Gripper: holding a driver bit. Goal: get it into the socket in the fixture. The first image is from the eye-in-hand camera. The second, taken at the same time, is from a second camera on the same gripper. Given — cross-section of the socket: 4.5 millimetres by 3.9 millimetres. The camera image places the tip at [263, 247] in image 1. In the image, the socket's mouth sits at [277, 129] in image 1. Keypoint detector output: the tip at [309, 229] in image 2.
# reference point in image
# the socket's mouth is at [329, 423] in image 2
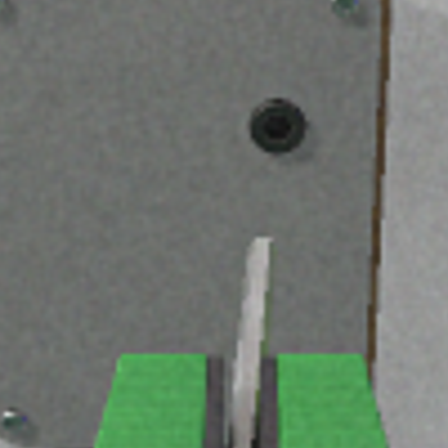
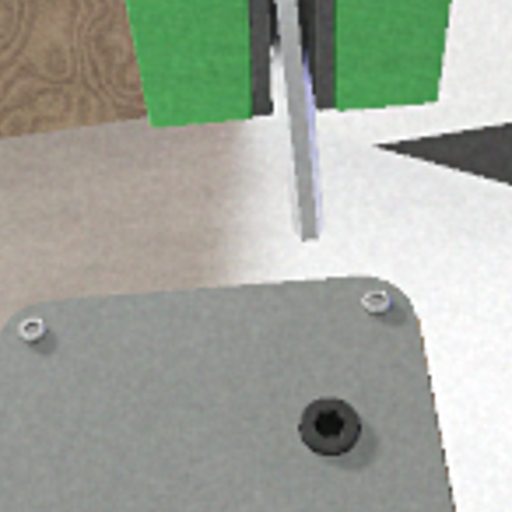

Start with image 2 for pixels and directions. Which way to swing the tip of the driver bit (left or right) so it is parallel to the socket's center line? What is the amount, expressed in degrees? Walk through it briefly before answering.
Tip at [309, 229]
30 mm back along its center line: [294, 85]
If it were straight, that would be at [308, 51]
The difference has a component of 13.4 px left
At about 10.07 px/mm, that's 13.4 / 10.07 = 1.3 mm
Its tail end leans asin(1.3 / 30) = 2° that way, so its tip points right
=> Left, 2 deg
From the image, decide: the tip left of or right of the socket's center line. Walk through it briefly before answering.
Tip at [309, 229], socket at [329, 423]
Gap along the axis ≈ 43.2 mm
Pushed straight in, it lands at [309, 414]
Its miss has a component of 20.1 px left
Scale that way ≈ 7.25 px/mm
Offset = 20.1 / 7.25 = 2.8 mm
=> Left
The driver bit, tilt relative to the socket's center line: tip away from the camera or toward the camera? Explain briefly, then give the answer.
If it were straight, the driver bit would be seen about 36° from end-on
It's seen about 28° from end-on
Its tail end leans 36 - 28 = 8° toward the camera, so its tip points away from the camera
=> Away
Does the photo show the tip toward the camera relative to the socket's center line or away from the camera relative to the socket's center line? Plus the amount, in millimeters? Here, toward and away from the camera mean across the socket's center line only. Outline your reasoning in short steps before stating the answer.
Image 2: tip at [309, 229], socket at [329, 423]
Image 1: tip at [263, 247], socket at [277, 129]
Let g be the gap along the axis, d the offset away from image 2's camera, and s the offset to the right in image 2
s ≈ -2.8 mm
In image 2 it looks 21.8 mm out along the axis: 0.48 g + 0.88 d + 0.01 s = 21.8
In image 1 it looks 14.8 mm out along the axis: 0.38 g - 0.91 d + 0.16 s = 14.8
Solving: g = 43.2 mm, d = 1.3 mm
=> Away, 1.3 mm
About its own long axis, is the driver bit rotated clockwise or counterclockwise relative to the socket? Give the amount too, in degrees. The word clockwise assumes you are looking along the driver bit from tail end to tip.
Unclear from this view: probably between 5 deg clockwise and 30 deg counterclockwise. I'd look again from closer, or from another side.
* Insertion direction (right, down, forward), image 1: [0.00, -0.43, 0.90]
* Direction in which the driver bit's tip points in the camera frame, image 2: [0.11, 0.56, 0.82]
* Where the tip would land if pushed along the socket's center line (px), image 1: [260, 119]
